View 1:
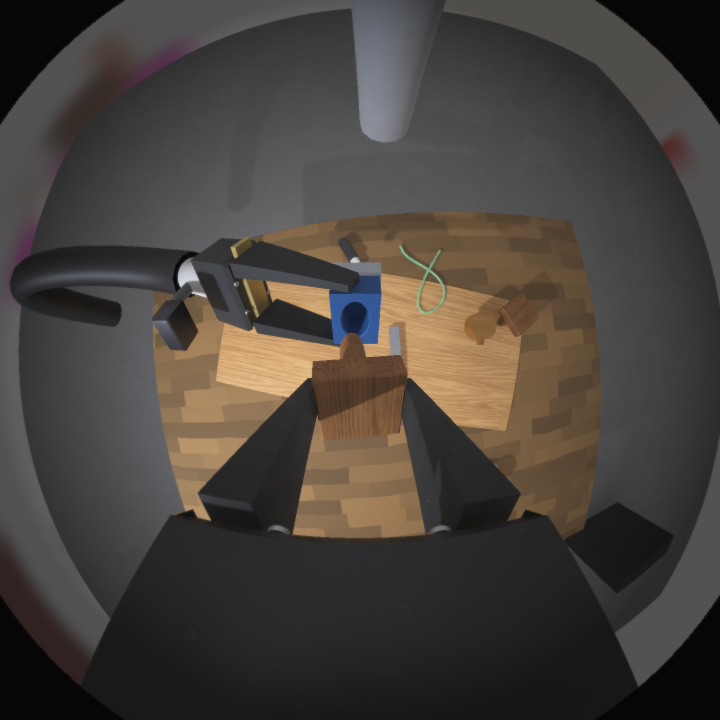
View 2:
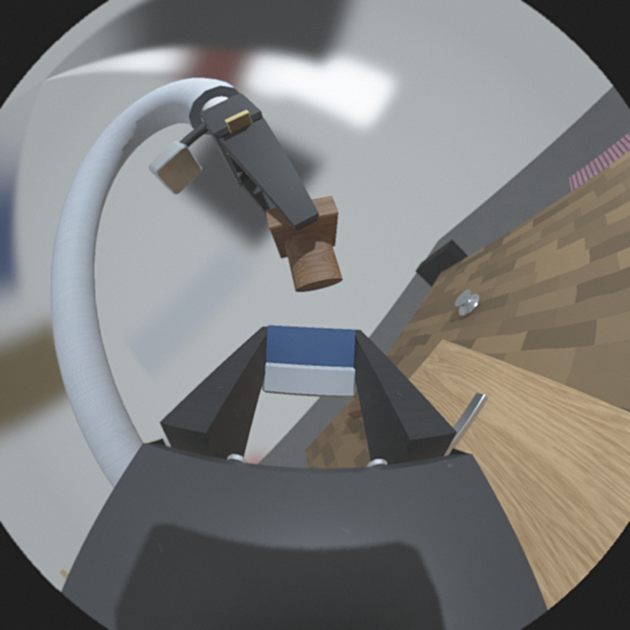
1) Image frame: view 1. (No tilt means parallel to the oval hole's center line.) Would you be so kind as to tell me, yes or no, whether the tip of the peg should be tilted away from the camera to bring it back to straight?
No
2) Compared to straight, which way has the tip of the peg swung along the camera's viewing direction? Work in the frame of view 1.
Away from the camera
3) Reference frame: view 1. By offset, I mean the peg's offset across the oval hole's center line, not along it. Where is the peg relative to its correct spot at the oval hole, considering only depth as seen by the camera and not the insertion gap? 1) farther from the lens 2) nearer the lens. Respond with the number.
1
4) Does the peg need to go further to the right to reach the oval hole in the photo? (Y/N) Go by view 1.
Y
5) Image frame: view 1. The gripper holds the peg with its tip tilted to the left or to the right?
The tip is tilted to the left.
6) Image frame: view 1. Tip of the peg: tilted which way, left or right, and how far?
6° to the left
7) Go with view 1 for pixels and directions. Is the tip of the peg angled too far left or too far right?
Too far left
